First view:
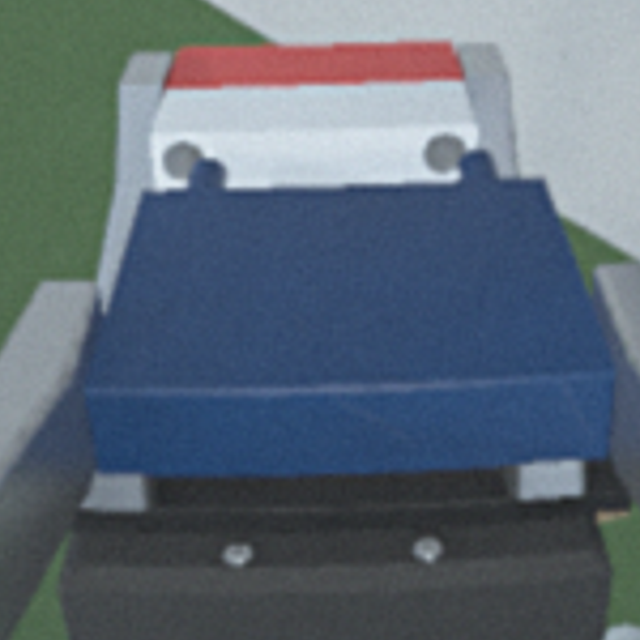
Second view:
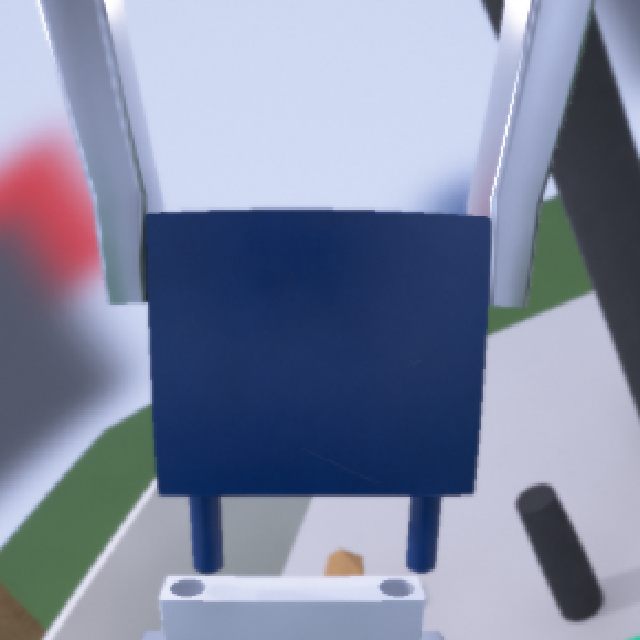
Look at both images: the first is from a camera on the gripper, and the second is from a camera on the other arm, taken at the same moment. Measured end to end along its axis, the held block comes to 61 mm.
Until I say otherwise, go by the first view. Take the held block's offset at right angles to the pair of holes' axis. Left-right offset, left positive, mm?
-4.1 mm

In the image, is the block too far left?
No
